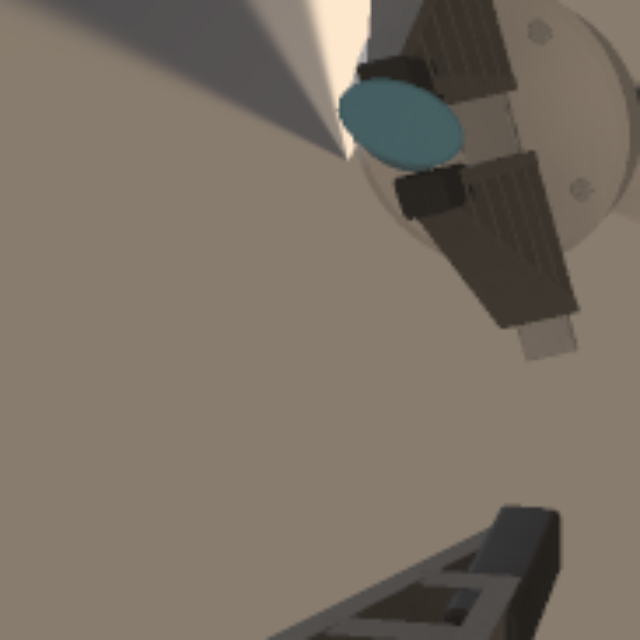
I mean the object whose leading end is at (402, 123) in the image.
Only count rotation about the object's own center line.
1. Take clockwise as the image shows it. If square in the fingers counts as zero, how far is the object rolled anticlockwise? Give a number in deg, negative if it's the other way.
-29

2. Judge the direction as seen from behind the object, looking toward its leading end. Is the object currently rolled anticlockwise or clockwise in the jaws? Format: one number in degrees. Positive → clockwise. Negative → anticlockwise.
-29

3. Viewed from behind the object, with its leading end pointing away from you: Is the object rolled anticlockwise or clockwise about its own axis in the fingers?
anticlockwise

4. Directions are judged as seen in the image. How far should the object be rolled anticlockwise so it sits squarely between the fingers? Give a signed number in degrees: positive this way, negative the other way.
29
